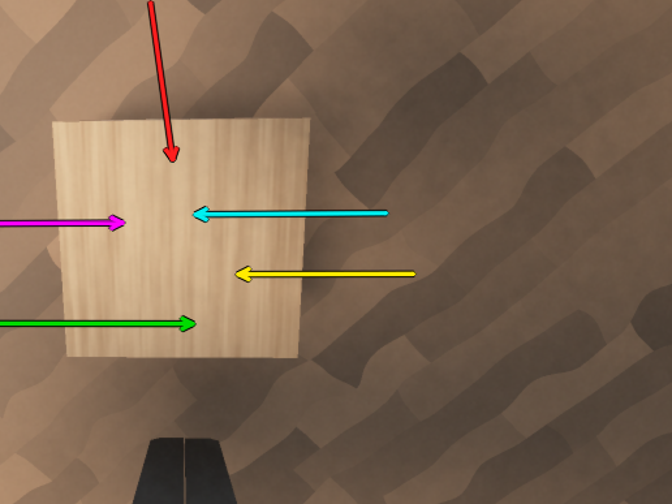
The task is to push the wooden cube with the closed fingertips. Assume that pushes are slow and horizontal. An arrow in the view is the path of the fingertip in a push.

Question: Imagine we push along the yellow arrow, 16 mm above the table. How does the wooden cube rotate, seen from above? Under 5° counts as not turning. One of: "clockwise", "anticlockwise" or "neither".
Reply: clockwise

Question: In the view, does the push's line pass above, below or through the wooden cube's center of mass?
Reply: Below it

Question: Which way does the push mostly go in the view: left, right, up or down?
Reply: left

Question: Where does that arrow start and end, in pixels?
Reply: From (413, 273) to (238, 274)
